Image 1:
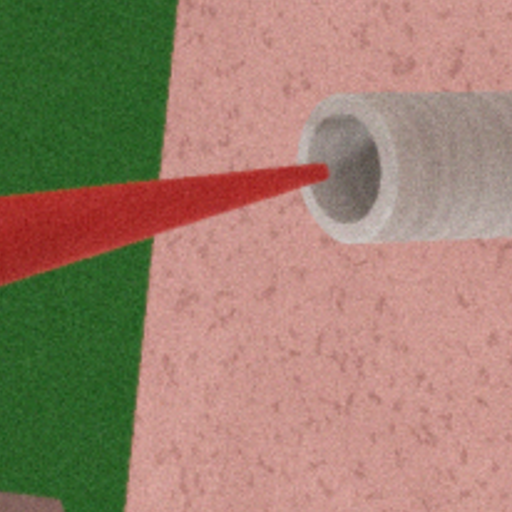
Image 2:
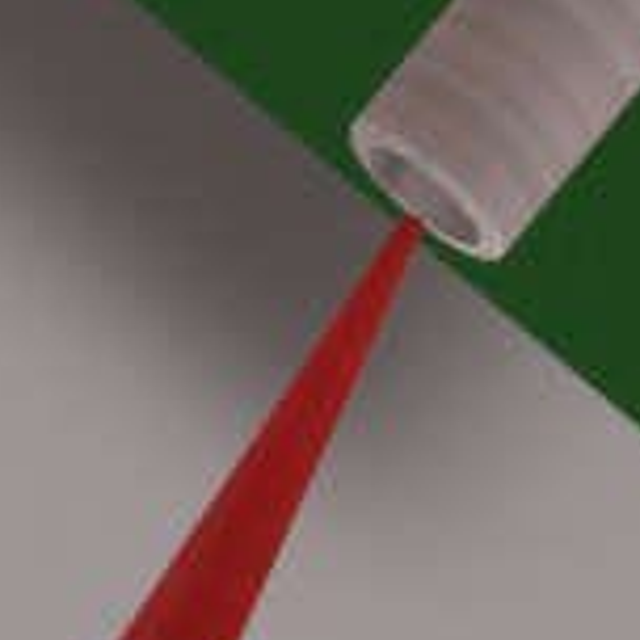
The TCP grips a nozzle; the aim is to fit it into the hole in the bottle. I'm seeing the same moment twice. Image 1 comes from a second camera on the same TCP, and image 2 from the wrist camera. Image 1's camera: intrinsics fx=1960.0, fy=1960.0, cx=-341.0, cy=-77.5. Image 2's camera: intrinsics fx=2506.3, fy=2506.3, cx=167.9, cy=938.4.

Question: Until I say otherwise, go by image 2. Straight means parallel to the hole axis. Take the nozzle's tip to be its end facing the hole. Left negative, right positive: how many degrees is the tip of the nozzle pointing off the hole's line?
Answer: -11°
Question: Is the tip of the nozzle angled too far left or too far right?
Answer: Too far left
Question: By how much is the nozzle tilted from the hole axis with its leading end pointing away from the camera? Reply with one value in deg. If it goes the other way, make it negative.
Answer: -3
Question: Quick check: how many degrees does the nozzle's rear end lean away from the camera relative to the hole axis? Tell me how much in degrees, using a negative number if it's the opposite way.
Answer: 3
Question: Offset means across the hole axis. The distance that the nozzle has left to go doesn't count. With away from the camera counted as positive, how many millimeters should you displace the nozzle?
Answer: -0.9 mm
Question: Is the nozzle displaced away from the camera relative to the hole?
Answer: Yes
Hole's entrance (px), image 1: (342, 168)
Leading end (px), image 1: (324, 171)
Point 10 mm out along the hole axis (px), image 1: (246, 170)
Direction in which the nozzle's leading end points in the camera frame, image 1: [0.95, -0.15, 0.26]
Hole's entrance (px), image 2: (423, 195)
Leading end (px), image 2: (415, 218)
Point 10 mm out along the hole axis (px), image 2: (326, 313)
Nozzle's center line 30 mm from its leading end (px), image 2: (195, 616)
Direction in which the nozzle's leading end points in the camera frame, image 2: [0.49, -0.87, -0.10]
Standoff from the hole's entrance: 1.2 mm
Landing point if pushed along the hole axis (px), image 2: (427, 203)
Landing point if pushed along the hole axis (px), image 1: (335, 170)
